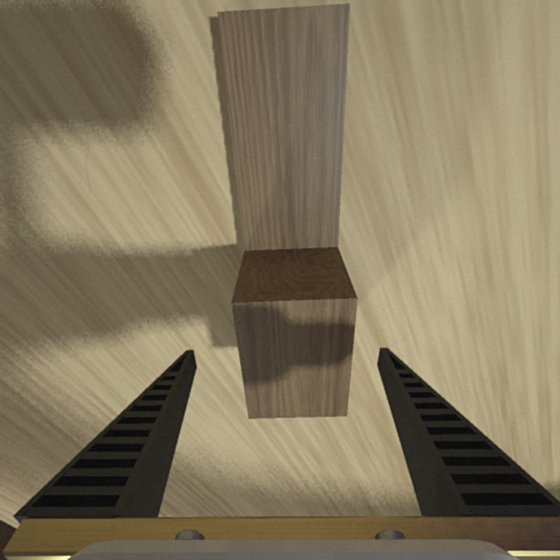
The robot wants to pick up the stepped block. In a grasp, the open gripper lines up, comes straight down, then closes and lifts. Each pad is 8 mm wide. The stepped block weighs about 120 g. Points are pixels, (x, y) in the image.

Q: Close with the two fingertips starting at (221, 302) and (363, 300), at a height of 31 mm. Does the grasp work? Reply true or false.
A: true
